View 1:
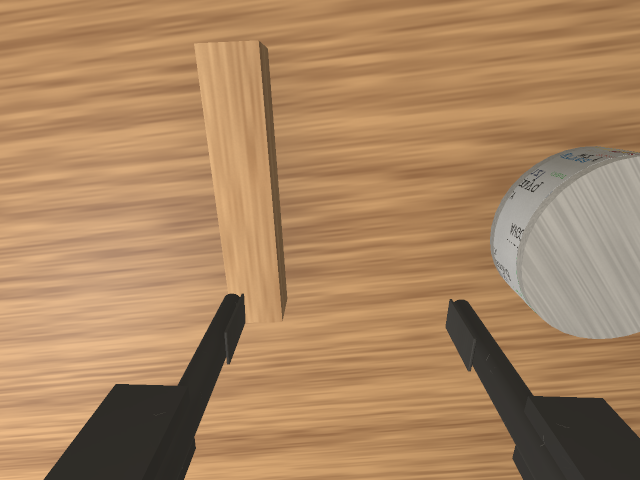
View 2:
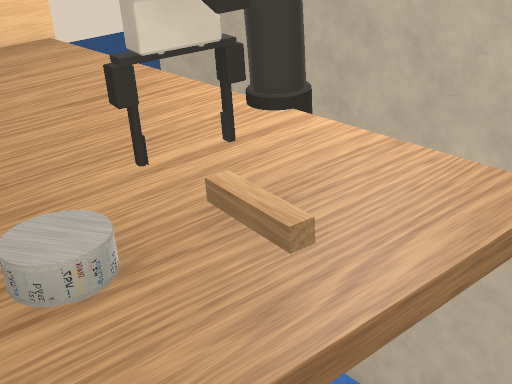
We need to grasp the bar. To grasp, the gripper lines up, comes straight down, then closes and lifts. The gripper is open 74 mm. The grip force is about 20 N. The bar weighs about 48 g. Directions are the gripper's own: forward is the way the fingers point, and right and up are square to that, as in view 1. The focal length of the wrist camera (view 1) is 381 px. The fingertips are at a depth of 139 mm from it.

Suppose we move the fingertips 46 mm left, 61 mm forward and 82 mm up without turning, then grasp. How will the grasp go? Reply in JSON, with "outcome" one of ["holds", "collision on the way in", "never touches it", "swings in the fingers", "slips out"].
{"outcome": "holds"}

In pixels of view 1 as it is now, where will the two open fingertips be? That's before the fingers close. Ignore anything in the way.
(162, 74) and (327, 77)

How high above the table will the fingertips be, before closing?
7 mm

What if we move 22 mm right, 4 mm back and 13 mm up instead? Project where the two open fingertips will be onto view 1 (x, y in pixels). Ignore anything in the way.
(303, 281) and (518, 287)

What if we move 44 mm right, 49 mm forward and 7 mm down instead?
(355, 272) and (505, 276)

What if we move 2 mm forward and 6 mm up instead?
(245, 290) and (447, 295)

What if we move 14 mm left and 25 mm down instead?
(212, 362) and (402, 368)

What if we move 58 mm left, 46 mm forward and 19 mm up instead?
(138, 218) and (297, 222)
